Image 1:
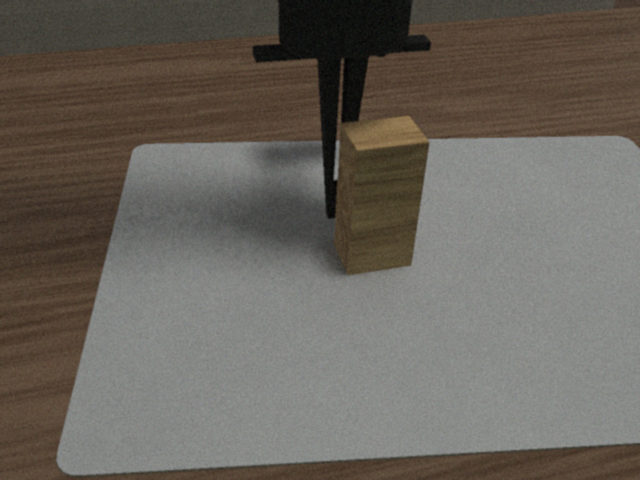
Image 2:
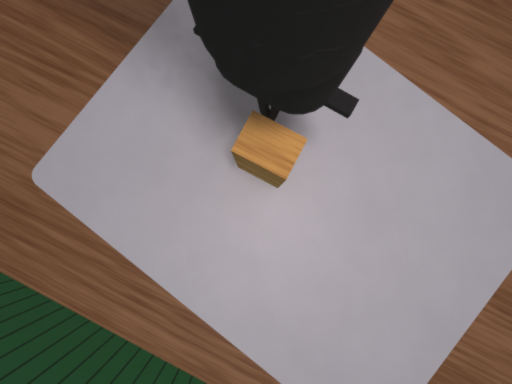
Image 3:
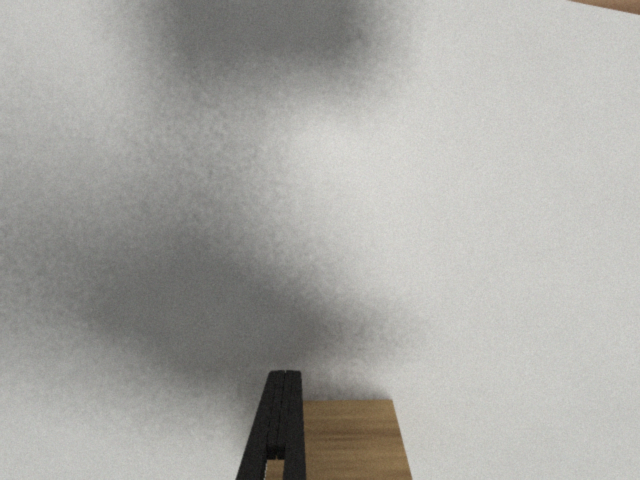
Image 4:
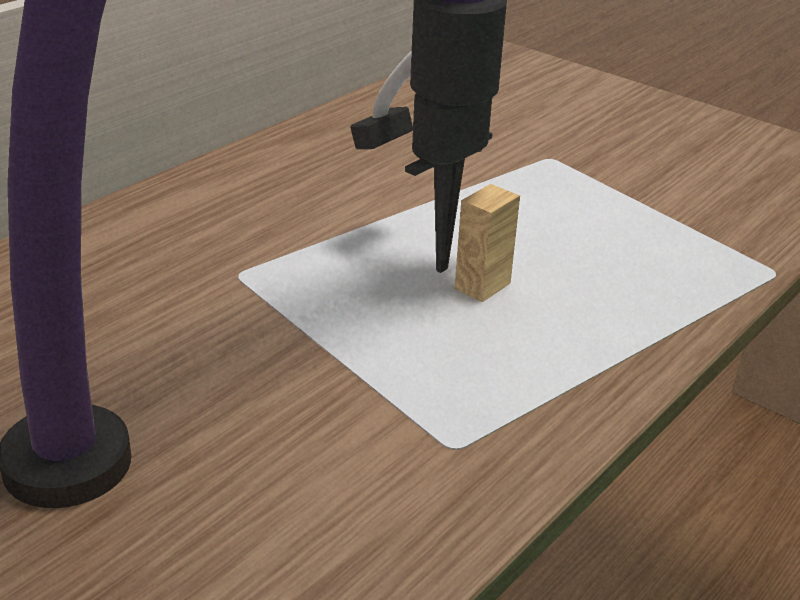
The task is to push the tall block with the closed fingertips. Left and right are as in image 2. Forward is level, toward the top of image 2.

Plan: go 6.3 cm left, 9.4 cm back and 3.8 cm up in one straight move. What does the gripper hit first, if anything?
The tall block
